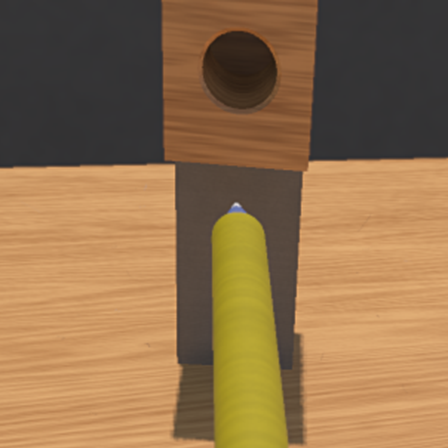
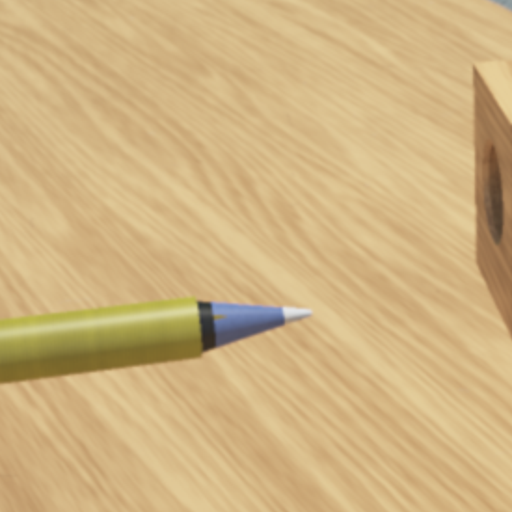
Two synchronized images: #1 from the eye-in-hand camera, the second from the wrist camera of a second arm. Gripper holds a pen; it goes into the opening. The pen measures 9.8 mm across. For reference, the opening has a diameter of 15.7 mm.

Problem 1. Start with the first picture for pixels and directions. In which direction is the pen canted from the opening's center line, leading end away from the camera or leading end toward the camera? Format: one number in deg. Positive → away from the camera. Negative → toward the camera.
0

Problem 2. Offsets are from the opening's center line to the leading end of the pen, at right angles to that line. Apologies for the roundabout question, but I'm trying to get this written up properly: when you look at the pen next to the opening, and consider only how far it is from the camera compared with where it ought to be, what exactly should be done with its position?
Move it closer to the camera

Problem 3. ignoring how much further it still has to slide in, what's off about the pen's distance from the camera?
it's too far

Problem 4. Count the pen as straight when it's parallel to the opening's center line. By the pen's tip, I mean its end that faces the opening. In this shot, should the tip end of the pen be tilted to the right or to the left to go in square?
It should be tilted to the right.

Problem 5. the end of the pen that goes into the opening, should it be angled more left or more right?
right
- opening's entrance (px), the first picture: (239, 71)
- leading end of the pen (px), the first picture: (236, 205)
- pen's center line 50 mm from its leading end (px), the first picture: (242, 310)
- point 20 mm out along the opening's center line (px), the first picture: (237, 97)
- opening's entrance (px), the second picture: (492, 192)
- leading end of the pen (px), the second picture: (311, 313)
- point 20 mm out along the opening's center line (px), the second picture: (368, 202)
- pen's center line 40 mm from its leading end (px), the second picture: (44, 346)
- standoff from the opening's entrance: 2.98 cm
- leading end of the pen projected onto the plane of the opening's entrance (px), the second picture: (494, 294)
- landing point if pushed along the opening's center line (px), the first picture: (239, 159)
